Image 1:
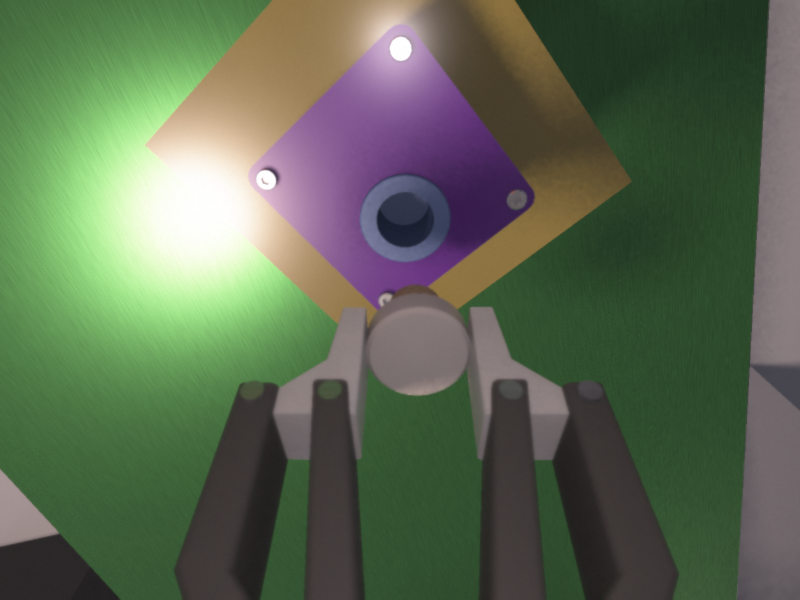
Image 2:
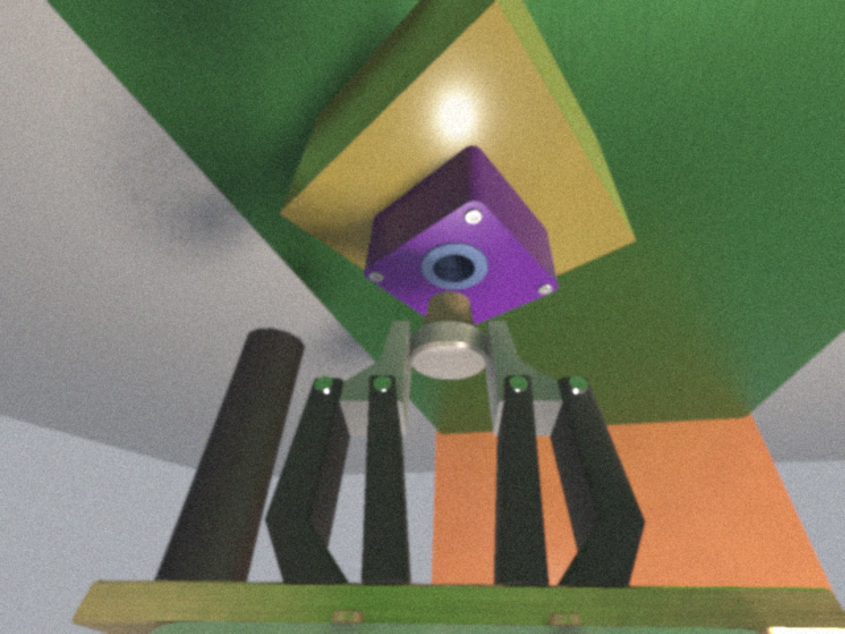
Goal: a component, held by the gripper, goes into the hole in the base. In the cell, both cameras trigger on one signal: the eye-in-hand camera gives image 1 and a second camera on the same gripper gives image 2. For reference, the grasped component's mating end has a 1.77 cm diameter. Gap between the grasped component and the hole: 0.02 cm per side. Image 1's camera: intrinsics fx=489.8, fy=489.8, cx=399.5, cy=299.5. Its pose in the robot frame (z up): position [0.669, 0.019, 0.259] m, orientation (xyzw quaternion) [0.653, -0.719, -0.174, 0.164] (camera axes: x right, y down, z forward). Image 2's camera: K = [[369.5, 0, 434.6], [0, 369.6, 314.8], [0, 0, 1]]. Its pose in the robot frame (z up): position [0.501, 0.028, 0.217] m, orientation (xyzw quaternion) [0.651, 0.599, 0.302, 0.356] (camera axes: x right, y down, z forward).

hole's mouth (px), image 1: (405, 220)
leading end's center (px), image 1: (415, 308)
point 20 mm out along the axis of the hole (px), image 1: (406, 243)
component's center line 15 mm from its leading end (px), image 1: (417, 337)
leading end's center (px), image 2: (449, 304)
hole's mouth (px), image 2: (454, 269)
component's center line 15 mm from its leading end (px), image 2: (448, 341)
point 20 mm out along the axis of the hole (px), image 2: (454, 307)
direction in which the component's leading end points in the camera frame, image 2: [0.03, -0.82, 0.56]
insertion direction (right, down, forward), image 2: [0.03, -0.82, 0.56]
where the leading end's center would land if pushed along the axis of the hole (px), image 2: (450, 243)
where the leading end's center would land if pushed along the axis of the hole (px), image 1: (411, 264)
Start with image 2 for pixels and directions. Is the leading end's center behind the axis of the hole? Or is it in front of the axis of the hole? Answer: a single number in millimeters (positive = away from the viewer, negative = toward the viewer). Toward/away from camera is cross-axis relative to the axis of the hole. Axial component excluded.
-15
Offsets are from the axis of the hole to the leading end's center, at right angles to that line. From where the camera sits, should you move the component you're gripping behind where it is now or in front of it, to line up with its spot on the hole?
Behind
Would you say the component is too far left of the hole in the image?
Yes
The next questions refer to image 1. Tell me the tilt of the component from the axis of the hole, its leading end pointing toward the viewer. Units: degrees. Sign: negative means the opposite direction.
0.0
